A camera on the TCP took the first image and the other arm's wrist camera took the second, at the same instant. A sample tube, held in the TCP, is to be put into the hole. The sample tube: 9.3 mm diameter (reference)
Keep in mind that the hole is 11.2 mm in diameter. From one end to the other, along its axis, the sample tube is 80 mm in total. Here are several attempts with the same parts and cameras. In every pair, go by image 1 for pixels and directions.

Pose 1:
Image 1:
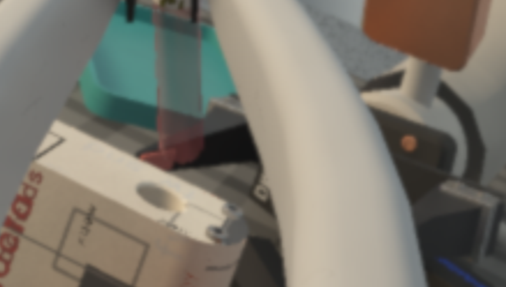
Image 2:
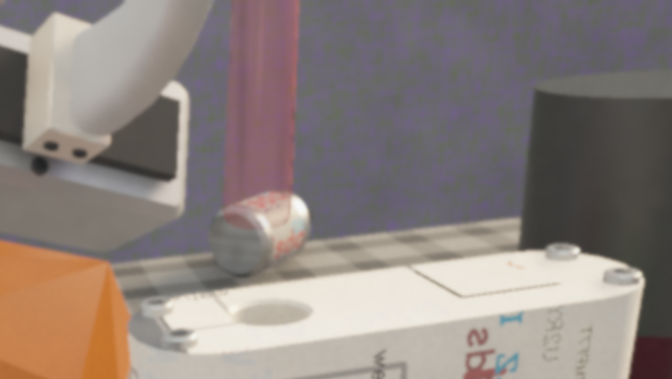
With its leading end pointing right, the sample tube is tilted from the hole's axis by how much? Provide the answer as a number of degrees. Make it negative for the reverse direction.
+17

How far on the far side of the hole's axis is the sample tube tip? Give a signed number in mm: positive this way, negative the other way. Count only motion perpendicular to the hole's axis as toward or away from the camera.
-3
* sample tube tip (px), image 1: [181, 148]

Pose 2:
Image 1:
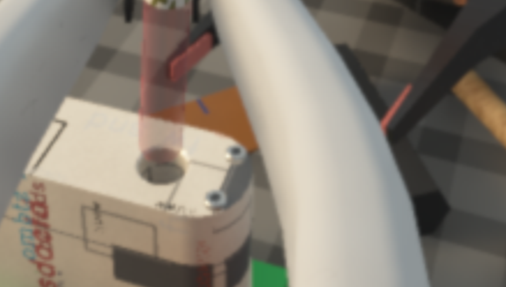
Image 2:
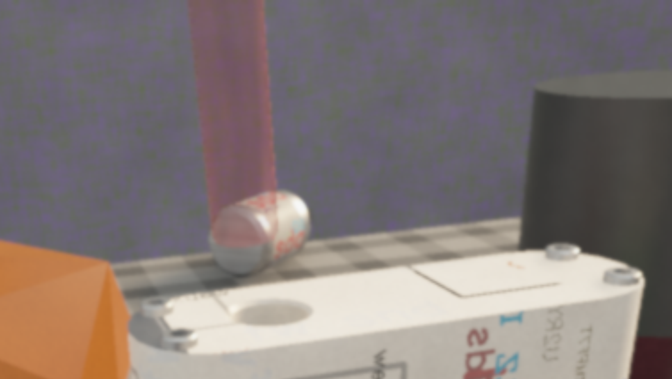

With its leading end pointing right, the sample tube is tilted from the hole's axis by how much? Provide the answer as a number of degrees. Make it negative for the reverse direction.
-4

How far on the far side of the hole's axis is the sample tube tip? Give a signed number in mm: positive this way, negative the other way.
-5
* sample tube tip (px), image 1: [160, 148]

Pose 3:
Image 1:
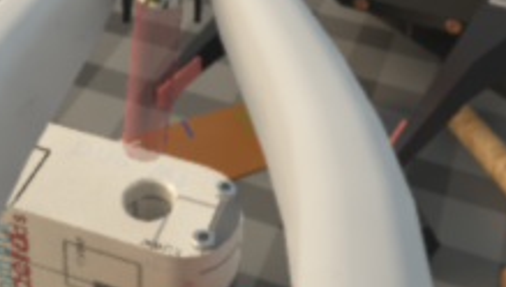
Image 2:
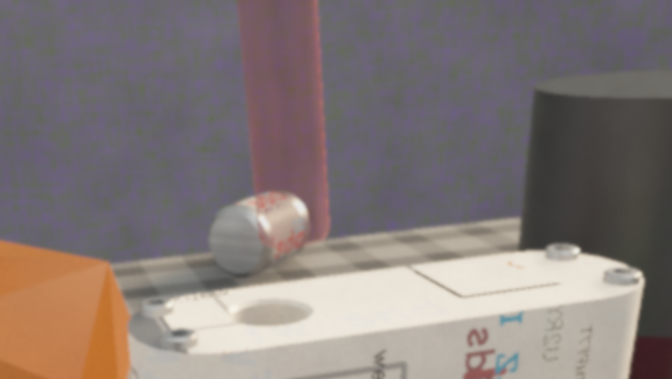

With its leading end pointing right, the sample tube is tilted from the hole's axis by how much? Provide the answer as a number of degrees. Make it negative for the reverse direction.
-5

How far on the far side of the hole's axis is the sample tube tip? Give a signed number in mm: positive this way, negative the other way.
+4
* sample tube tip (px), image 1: [144, 147]

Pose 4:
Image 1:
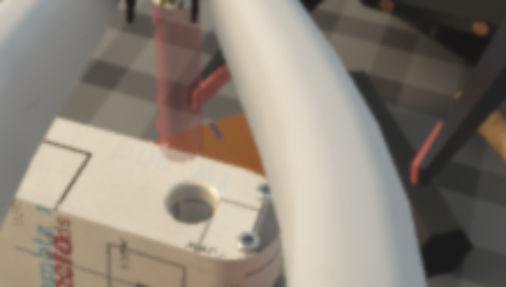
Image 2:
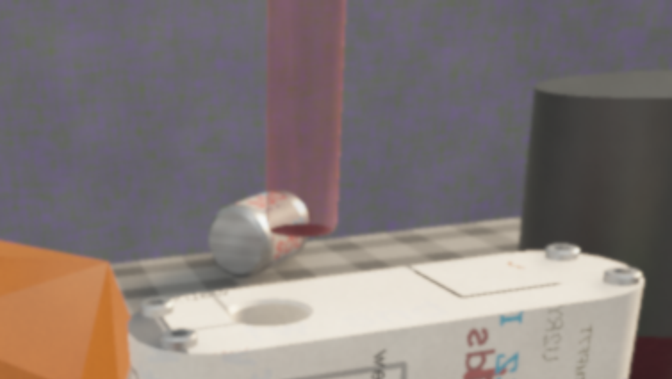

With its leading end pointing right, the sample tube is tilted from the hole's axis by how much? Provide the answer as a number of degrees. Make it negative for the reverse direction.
+2

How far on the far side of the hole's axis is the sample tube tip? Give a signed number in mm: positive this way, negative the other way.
+4
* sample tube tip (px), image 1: [181, 148]
